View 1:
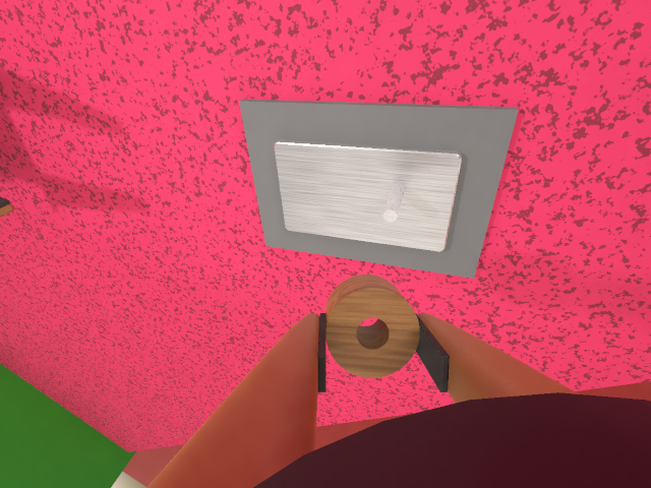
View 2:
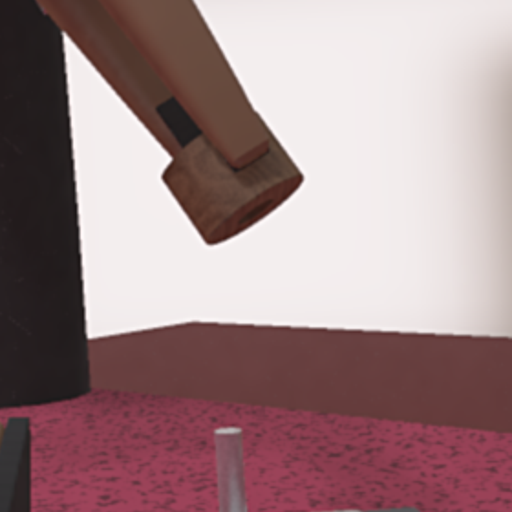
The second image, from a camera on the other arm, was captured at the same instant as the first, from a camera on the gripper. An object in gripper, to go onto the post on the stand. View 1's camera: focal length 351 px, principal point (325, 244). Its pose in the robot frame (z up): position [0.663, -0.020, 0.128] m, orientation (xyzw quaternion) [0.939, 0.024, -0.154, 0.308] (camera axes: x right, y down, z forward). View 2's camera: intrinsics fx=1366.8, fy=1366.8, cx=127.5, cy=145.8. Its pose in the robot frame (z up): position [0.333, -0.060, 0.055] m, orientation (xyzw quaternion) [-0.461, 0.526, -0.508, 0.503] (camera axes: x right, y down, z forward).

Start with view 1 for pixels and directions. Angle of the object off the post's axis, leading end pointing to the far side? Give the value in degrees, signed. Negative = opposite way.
32
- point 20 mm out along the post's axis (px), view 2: (222, 343)
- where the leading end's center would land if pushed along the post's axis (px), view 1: (389, 234)
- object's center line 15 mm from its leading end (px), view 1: (371, 328)
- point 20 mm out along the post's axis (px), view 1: (381, 241)
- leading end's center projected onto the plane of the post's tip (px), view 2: (269, 427)
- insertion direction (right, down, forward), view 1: [0.30, -0.57, 0.76]
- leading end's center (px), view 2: (255, 211)
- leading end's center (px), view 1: (365, 313)
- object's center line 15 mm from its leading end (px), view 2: (219, 159)
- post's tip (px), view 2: (228, 430)
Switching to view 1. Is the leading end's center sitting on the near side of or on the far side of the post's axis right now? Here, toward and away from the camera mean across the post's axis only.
far side
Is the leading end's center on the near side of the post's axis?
no
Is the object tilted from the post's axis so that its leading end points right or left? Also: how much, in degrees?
left, 11°
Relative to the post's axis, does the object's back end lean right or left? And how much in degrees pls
right, 11°
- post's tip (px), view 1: (390, 216)
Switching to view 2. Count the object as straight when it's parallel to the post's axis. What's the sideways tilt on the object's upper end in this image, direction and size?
Left, 31°
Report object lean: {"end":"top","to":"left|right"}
{"end":"top","to":"left"}
